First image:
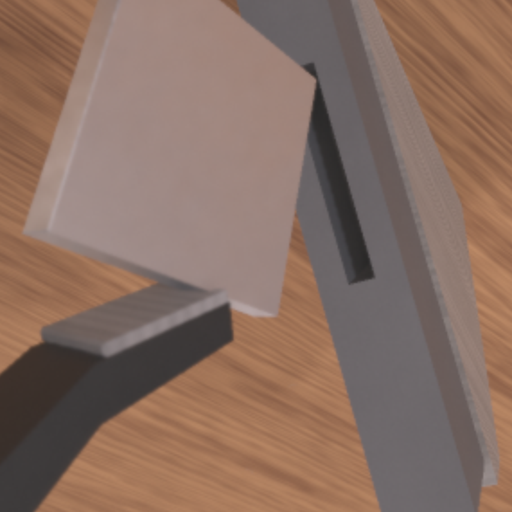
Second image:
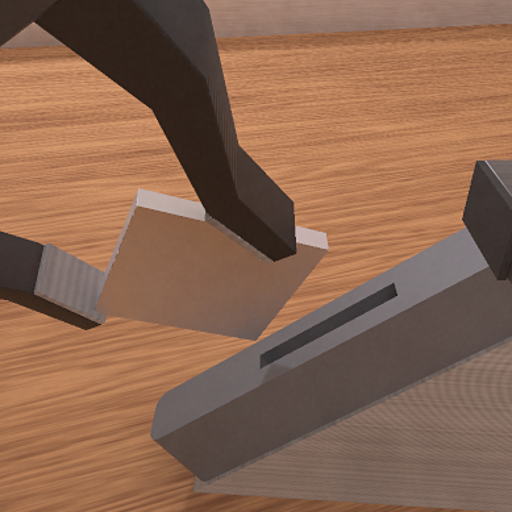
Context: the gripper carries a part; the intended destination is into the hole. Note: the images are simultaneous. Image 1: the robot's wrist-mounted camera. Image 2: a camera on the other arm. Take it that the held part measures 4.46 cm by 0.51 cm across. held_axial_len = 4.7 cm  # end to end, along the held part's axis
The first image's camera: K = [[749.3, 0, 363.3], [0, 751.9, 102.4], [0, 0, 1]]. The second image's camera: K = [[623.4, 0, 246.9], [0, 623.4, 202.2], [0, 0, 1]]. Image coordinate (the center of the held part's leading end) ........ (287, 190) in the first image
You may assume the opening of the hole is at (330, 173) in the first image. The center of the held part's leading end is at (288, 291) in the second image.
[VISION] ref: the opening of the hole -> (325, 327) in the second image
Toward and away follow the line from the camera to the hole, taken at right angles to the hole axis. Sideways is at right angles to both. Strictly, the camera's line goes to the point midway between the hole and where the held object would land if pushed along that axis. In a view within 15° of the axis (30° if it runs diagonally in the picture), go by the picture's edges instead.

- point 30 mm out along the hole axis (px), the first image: (282, 192)
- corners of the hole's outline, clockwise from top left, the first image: (287, 70), (313, 61), (375, 278), (348, 284)
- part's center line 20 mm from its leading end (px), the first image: (215, 148)
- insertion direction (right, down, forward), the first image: [0.22, -0.02, 0.98]
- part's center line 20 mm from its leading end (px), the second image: (217, 277)
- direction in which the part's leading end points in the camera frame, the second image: [0.92, 0.23, 0.31]
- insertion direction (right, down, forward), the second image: [0.61, 0.71, 0.37]
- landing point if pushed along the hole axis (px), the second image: (327, 334)
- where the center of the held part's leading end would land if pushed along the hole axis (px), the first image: (315, 179)

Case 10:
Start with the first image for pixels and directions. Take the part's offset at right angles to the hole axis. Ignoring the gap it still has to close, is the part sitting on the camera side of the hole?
No

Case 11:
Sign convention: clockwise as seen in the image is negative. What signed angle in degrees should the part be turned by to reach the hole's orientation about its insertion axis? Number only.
12.5

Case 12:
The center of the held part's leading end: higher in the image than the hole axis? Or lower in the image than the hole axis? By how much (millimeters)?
0.0 mm

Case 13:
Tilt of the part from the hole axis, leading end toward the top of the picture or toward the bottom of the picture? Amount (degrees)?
32.5 degrees down

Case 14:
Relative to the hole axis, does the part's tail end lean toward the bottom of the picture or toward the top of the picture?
up

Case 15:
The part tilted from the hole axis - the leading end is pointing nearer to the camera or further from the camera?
nearer

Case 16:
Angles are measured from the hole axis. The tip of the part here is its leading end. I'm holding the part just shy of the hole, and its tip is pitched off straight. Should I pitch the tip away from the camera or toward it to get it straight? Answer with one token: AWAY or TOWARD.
AWAY
